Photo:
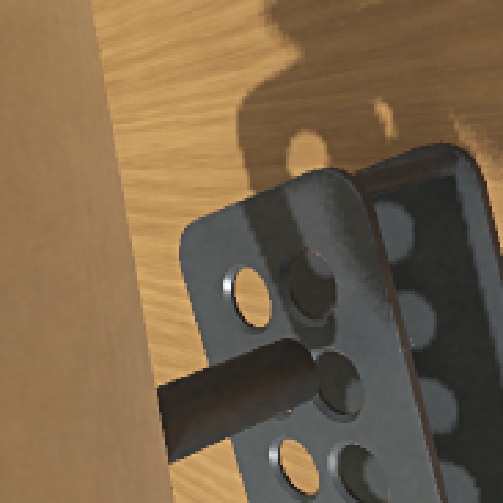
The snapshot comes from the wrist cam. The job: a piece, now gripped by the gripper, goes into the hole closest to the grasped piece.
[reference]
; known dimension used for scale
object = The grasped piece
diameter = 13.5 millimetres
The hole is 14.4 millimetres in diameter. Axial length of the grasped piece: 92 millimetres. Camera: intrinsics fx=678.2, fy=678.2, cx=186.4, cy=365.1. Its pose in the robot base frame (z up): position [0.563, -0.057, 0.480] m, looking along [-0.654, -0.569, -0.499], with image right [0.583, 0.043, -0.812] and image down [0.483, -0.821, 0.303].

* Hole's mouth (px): (332, 384)
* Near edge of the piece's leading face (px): (314, 360)
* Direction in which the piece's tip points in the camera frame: [0.81, -0.30, 0.50]
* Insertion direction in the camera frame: [0.81, -0.30, 0.50]
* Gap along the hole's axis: 9 mm
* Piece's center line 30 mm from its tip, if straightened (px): (170, 422)
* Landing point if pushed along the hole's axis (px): (326, 356)
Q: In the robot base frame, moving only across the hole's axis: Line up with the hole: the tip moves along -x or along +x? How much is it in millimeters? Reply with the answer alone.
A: +x, 3 mm
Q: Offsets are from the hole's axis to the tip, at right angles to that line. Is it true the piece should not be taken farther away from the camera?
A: No
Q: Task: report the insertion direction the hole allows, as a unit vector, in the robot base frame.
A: [0.00, 0.00, -1.00]
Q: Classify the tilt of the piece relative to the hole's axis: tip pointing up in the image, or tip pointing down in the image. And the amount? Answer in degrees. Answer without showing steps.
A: 0°
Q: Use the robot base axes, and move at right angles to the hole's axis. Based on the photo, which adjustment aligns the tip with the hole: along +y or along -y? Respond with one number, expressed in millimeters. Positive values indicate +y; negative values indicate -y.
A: -5
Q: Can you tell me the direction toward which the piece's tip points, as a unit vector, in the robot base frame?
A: [0.00, 0.00, -1.00]
